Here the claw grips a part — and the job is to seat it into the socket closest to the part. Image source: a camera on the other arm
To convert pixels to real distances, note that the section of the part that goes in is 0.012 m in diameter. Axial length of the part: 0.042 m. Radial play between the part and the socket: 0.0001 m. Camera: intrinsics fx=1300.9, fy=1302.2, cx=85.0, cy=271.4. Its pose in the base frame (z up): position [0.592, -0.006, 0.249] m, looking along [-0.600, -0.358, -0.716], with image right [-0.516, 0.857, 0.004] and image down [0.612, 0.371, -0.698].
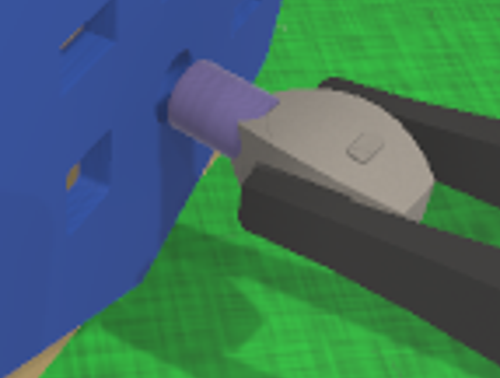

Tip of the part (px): (188, 92)
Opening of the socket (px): (175, 87)
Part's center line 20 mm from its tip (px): (291, 149)
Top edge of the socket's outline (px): (188, 51)
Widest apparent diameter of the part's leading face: 71 px
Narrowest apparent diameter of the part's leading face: 27 px
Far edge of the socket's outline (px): (186, 91)
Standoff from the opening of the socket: 2.4 mm
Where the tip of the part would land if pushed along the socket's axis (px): (175, 87)
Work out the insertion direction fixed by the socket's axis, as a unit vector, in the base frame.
[0.00, -1.00, 0.00]
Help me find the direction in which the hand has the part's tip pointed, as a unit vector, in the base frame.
[-0.14, -0.99, 0.07]
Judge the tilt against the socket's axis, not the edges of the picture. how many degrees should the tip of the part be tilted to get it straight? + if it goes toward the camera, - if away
+3.5°
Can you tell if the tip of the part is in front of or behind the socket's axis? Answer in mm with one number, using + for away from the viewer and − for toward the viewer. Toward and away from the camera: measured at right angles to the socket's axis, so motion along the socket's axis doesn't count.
0.0
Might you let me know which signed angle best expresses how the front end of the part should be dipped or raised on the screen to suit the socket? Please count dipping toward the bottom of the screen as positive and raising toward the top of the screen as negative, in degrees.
+8.1°
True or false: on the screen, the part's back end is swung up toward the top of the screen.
False
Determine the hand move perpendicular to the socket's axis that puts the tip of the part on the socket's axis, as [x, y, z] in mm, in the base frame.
[0.0, 0.0, 0.0]
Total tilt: 8.8°
